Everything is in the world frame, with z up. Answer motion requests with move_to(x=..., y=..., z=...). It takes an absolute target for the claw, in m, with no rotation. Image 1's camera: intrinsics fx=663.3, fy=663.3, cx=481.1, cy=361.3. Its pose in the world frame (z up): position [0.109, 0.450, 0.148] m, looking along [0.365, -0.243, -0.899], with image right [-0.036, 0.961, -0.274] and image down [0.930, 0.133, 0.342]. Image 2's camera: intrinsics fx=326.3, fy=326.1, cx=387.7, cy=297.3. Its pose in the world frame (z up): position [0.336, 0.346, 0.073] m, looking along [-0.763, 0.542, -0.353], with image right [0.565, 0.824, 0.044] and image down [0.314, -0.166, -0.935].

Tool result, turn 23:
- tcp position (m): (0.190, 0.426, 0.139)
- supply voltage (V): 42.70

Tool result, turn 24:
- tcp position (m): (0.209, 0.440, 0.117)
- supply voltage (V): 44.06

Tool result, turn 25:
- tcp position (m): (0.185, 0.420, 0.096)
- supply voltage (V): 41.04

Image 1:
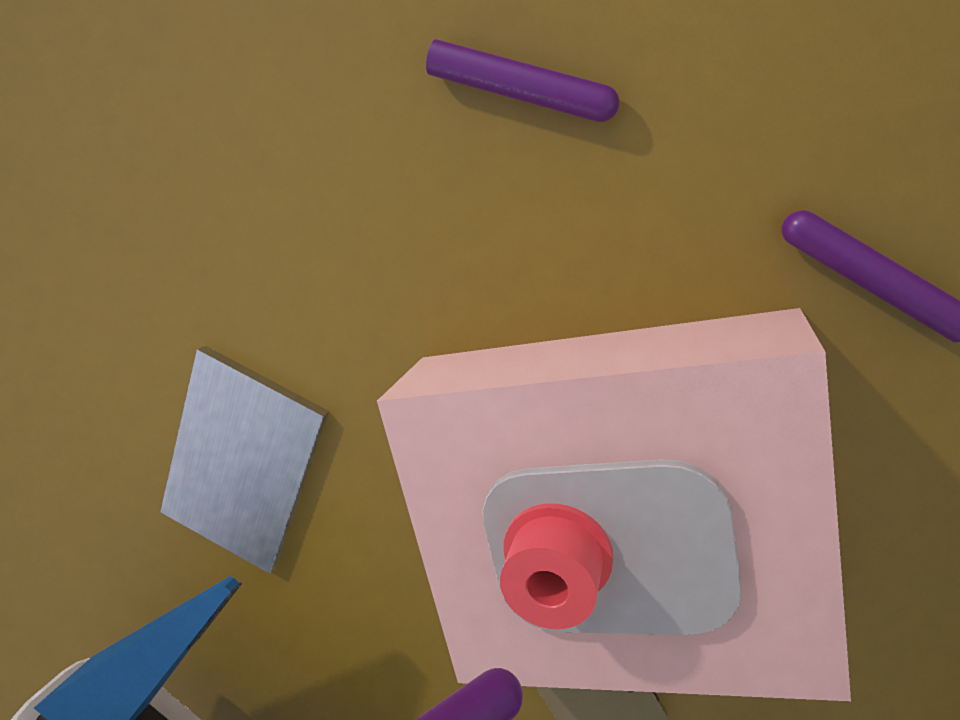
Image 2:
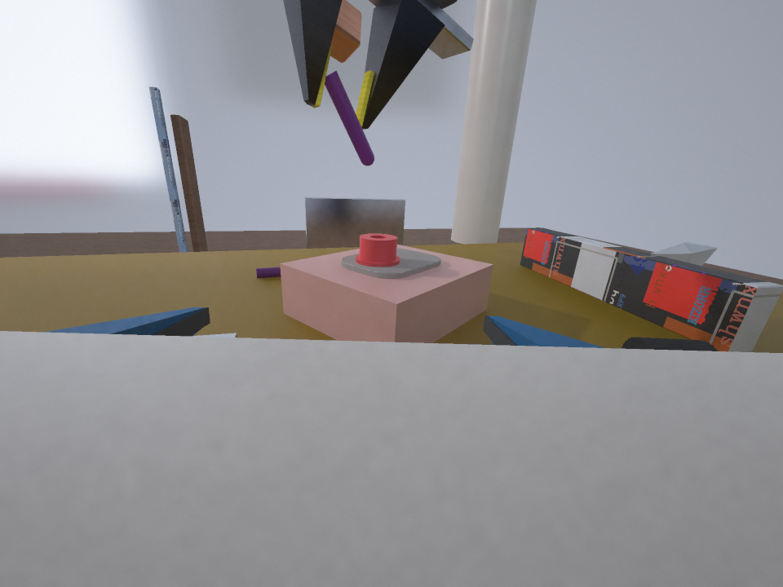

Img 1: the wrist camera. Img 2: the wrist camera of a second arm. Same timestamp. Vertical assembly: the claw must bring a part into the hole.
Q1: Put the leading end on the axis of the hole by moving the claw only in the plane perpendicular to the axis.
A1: move_to(x=0.196, y=0.419, z=0.096)

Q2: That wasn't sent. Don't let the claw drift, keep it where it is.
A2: move_to(x=0.185, y=0.420, z=0.096)
